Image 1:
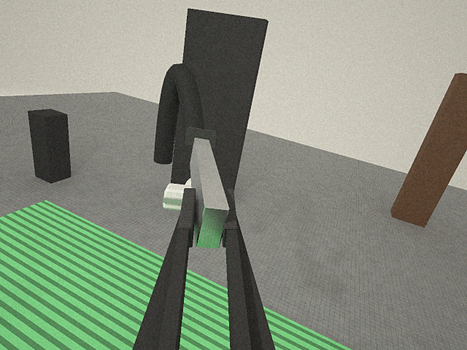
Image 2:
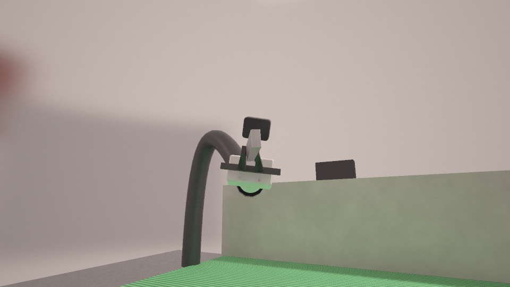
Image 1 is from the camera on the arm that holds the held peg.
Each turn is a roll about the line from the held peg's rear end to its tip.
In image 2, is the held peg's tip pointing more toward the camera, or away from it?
Toward

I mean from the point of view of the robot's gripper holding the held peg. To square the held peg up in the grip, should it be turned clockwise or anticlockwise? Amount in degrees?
10.0° anticlockwise

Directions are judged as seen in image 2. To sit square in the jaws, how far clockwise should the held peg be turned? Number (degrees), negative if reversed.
10.0
